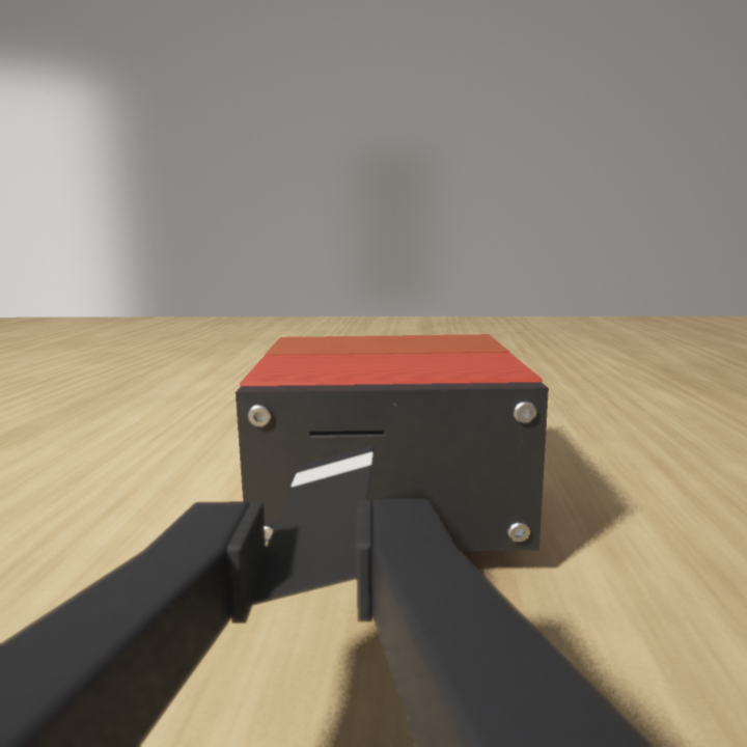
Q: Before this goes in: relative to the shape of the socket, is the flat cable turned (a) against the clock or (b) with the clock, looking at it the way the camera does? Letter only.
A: a

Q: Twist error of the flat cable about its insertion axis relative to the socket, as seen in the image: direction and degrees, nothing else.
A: counterclockwise 17°

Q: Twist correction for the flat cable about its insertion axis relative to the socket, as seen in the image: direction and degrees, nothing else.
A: clockwise 17°

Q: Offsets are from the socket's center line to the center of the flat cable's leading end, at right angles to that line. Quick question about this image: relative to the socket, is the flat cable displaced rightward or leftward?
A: It's displaced leftward.

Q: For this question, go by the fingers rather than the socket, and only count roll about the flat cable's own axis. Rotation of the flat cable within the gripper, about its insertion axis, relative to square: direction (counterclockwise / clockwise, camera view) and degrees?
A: counterclockwise, 17°

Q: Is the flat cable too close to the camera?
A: No.

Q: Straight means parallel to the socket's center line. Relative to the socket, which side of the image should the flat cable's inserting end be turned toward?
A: Left

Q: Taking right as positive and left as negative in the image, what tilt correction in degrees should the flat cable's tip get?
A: -3°

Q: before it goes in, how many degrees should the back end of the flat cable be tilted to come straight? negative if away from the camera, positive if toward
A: +2°

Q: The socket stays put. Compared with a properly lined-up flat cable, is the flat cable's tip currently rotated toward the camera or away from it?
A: The tip is rotated 2° toward the camera.
